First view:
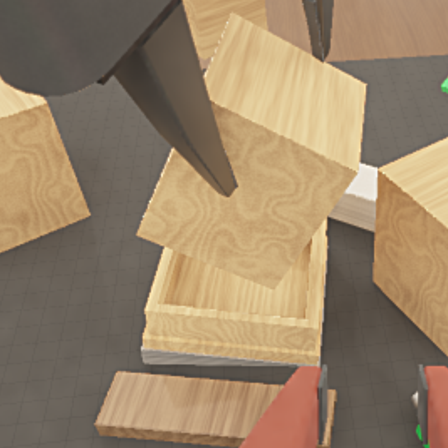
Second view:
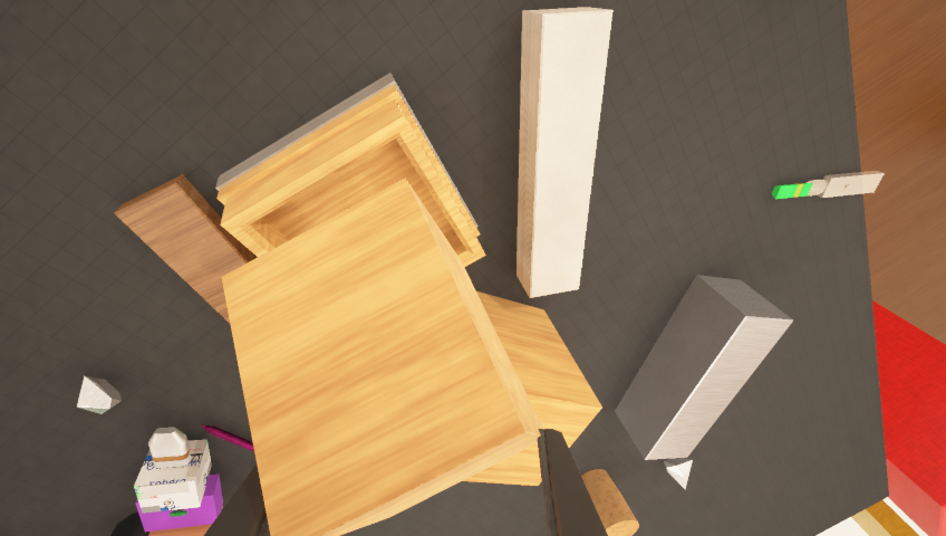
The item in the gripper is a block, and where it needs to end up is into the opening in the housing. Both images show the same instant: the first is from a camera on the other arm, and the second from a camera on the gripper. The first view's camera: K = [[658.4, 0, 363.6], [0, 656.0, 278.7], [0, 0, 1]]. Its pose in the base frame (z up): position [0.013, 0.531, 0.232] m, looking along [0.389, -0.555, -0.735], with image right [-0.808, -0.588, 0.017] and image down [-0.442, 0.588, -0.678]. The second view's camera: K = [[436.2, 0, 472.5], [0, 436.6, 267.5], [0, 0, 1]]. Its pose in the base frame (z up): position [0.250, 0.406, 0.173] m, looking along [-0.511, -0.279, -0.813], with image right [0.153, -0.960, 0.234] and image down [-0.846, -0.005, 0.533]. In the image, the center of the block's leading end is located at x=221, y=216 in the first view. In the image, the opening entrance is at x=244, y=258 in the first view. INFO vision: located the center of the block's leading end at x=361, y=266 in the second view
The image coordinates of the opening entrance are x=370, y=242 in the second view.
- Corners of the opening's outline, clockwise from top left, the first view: x=190, y=207, x=313, y=222, x=305, y=315, x=163, y=300
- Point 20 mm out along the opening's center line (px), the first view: x=245, y=225
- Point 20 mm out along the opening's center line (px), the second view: x=377, y=276
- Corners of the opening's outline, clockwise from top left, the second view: x=249, y=228, x=396, y=140, x=468, y=253, x=350, y=319
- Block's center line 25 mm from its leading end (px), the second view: x=386, y=335
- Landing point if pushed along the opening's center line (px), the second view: x=354, y=224
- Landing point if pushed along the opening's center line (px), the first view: x=221, y=256
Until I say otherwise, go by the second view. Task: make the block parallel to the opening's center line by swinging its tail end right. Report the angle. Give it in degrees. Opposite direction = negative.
-8
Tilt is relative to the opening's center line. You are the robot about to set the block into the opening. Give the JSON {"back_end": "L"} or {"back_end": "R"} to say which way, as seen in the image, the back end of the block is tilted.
{"back_end": "R"}
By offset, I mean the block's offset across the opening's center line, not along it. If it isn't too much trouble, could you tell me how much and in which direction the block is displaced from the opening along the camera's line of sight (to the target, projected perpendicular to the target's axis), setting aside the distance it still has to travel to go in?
8.5 mm toward the camera
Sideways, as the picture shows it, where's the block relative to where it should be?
Too far left
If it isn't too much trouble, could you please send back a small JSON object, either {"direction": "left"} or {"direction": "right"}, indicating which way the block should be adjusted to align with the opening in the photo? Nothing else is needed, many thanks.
{"direction": "right"}
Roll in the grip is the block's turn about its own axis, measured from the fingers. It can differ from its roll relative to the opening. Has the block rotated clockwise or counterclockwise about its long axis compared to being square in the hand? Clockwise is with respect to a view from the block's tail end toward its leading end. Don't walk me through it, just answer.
Counterclockwise
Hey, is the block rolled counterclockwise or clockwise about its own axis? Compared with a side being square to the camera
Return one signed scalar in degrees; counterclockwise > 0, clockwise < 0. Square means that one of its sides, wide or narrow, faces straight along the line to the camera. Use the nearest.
17
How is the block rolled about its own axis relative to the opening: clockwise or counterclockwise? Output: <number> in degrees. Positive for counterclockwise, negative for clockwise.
-2
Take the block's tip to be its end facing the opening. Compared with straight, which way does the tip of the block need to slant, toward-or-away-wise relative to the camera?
Away from the camera
